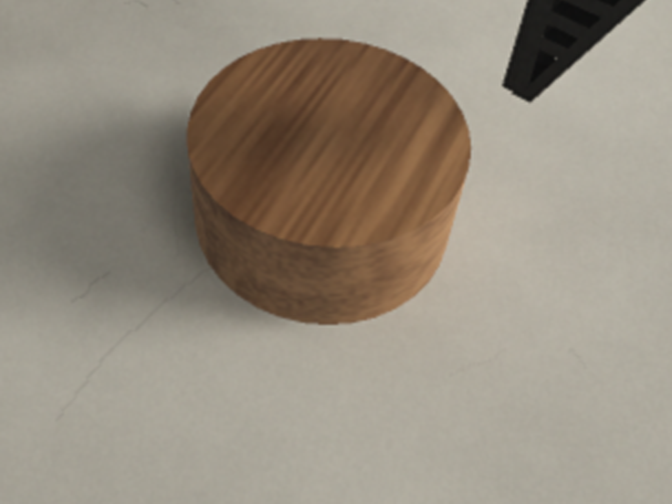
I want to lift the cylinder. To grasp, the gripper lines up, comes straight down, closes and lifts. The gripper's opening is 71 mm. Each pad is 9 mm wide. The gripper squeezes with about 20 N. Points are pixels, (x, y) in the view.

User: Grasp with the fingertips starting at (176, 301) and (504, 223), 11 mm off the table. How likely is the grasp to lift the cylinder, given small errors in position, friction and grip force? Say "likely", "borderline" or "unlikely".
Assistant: borderline
